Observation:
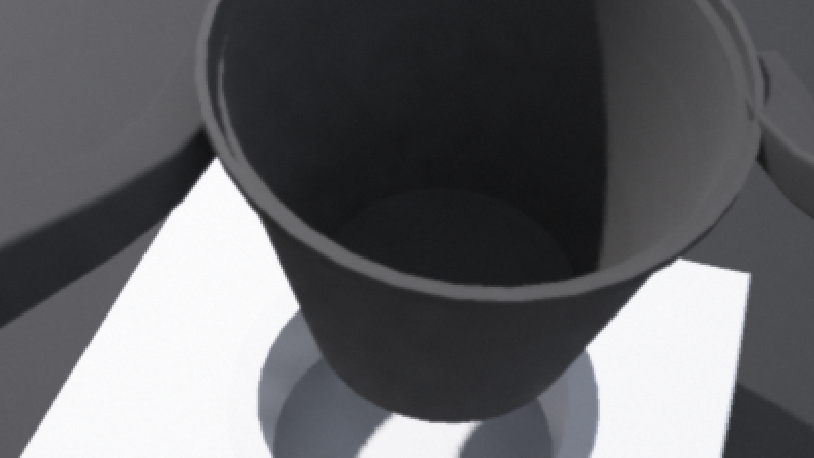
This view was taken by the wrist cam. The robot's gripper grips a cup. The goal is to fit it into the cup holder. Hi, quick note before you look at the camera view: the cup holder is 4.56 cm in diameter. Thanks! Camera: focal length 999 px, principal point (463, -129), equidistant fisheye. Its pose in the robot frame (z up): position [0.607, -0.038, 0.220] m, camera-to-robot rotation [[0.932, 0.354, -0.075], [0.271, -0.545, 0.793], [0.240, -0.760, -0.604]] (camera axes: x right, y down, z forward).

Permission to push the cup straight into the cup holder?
No. Swing the cup's tail end 3° left, pivoting on its leading end. Shift the cup 4.3 mm left and 10.0 mm towards the camera. Then slide it straight in.
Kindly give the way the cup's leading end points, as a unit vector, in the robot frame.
[0.16, 0.01, -0.99]
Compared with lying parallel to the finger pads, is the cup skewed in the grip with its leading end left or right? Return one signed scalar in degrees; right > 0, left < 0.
-5
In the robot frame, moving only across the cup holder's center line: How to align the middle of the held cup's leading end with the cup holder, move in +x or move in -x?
-x
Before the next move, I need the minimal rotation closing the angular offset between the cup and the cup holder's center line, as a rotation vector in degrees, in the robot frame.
[-1, -3, 0]
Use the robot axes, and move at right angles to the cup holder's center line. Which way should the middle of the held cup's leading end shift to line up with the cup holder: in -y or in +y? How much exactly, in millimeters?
-y, 10.7 mm
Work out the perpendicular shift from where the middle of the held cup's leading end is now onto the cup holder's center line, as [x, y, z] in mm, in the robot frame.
[-1.5, -10.7, -0.3]
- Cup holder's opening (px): (413, 394)
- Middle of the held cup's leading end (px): (446, 297)
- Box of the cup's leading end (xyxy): [306, 187, 583, 423]
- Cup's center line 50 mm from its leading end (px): (483, 65)
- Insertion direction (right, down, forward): [-0.04, 0.82, 0.57]
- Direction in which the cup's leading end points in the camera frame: [-0.09, 0.80, 0.59]
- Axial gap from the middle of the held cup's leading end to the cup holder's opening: 12.3 mm
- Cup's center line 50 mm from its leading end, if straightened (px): (460, 55)
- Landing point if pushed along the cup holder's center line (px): (444, 337)
